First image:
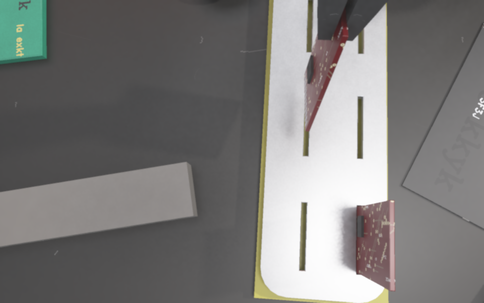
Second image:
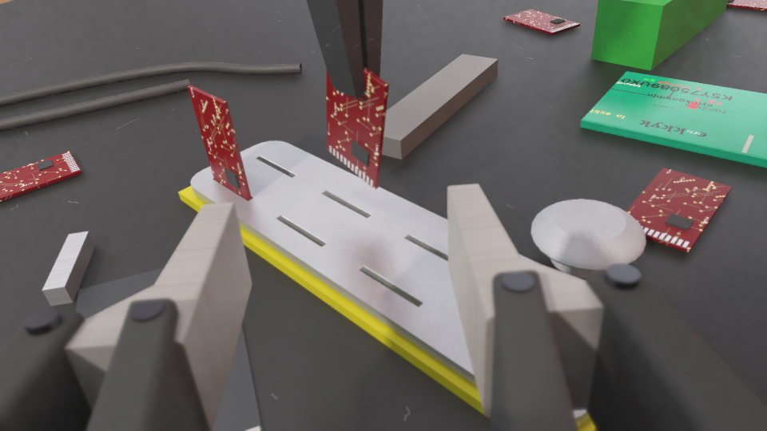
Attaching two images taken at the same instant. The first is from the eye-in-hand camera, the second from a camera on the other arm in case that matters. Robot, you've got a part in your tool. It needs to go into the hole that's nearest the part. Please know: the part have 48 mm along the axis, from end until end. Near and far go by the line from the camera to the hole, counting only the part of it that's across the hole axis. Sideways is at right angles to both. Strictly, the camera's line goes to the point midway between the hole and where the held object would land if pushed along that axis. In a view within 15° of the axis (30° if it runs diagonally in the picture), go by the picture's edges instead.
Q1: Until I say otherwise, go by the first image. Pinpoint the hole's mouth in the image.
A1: (306, 124)
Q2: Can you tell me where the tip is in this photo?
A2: (306, 102)
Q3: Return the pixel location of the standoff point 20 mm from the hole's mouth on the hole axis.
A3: (311, 111)
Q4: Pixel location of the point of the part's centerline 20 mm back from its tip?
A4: (318, 68)
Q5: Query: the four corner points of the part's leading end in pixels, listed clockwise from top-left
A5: (303, 75), (307, 76), (309, 131), (305, 131)
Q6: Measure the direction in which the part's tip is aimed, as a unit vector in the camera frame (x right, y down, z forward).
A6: [-0.07, 0.48, 0.88]
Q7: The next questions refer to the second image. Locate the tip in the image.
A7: (351, 168)
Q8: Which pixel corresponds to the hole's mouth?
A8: (345, 203)
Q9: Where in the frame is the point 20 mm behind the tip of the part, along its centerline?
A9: (353, 129)
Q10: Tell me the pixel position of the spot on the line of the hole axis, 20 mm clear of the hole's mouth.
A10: (339, 158)
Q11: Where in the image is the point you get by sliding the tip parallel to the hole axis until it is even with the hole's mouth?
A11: (356, 205)
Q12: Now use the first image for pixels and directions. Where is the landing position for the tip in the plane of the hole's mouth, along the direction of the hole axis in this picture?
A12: (302, 114)
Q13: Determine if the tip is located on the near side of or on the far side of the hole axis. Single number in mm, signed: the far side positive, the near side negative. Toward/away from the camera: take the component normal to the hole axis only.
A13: 3.7
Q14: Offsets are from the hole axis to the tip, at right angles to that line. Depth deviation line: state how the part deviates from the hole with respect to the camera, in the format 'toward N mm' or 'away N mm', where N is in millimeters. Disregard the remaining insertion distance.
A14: away 3.7 mm
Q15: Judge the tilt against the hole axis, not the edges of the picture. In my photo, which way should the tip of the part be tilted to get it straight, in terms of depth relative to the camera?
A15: Away from the camera
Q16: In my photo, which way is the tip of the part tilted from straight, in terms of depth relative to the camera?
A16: Toward the camera
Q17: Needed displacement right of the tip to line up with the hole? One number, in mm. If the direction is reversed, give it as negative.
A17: 3.0
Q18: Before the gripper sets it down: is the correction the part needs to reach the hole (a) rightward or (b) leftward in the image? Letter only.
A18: a
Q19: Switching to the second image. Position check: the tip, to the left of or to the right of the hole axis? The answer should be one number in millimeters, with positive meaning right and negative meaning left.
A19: 4.2
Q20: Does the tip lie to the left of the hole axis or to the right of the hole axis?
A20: Right
